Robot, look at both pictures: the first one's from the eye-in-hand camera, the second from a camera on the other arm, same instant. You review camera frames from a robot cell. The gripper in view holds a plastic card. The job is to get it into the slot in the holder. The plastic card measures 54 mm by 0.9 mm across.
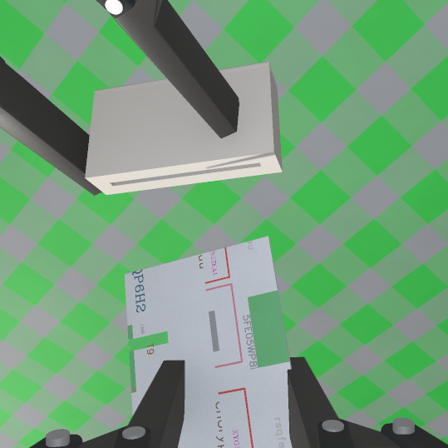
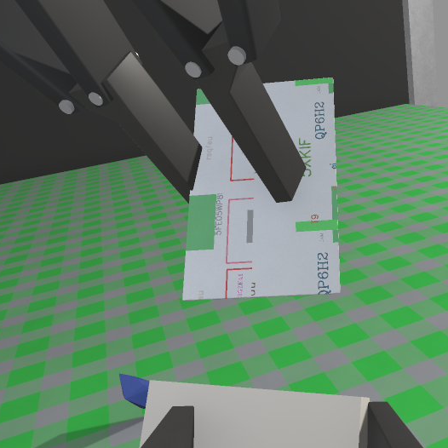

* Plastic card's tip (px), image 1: (194, 255)
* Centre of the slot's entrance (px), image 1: (184, 175)
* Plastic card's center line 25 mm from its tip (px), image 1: (202, 330)
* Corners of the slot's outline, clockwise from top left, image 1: (110, 183), (259, 162), (261, 166), (113, 186)
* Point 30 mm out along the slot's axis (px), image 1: (182, 255)
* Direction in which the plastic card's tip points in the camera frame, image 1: [-0.16, -0.91, 0.37]
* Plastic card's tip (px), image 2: (260, 297)
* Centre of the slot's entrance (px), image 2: (258, 388)
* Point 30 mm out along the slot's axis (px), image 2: (268, 295)
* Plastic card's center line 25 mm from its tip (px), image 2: (261, 228)
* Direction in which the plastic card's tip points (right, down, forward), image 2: [0.02, 0.94, -0.33]
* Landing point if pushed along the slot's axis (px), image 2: (250, 388)
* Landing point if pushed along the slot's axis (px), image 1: (195, 175)
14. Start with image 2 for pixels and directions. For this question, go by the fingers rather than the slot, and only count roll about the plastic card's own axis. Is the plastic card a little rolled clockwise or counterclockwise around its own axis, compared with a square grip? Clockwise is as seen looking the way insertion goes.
Counterclockwise
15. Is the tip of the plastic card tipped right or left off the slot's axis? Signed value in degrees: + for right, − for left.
5
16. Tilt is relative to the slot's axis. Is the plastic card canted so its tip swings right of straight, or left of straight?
Right
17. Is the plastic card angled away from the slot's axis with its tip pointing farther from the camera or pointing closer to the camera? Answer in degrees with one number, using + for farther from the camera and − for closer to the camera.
-5
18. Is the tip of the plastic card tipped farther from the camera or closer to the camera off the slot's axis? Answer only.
Closer
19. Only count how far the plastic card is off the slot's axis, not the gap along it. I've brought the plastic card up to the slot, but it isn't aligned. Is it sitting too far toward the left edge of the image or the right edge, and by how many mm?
The left edge, 3 mm
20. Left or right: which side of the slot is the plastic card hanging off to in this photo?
left
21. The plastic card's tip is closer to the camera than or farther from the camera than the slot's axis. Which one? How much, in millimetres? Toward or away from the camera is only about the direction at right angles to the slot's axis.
3 mm farther
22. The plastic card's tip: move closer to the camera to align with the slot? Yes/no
Yes
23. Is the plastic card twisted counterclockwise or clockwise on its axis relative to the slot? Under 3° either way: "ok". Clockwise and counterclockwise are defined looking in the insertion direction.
Counterclockwise
